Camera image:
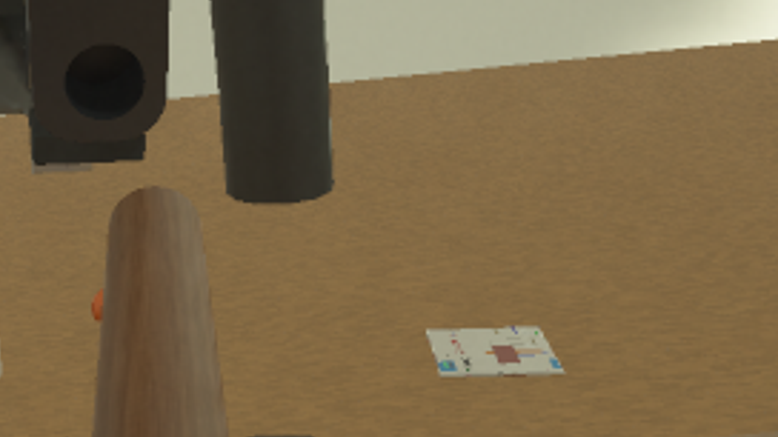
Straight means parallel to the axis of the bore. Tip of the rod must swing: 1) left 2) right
1
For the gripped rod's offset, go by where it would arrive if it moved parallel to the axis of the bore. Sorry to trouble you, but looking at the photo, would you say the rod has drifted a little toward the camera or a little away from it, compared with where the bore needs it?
away
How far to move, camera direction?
4.5 mm toward the camera.
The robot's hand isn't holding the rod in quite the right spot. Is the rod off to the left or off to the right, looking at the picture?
It's off to the right.
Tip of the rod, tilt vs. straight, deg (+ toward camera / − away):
-8.1°
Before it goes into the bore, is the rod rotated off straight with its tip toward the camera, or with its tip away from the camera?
It's rotated with its tip away from the camera.
